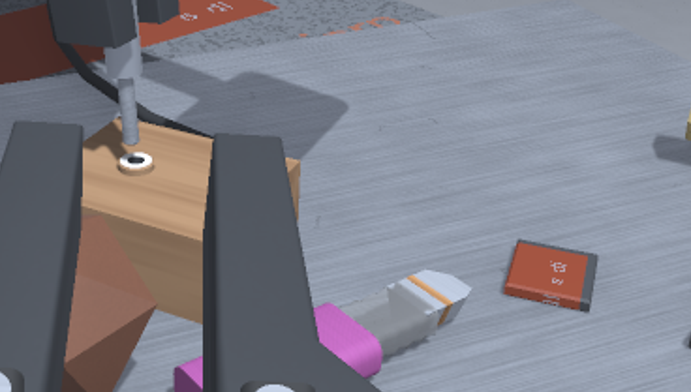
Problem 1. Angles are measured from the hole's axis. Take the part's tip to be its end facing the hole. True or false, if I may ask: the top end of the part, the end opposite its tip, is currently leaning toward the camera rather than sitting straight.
False
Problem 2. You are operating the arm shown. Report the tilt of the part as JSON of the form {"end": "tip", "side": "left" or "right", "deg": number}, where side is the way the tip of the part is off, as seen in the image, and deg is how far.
{"end": "tip", "side": "right", "deg": 3.5}
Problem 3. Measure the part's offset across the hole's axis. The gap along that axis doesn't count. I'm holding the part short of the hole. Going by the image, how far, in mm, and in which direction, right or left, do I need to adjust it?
1 mm, right
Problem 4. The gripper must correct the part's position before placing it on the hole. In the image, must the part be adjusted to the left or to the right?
To the right
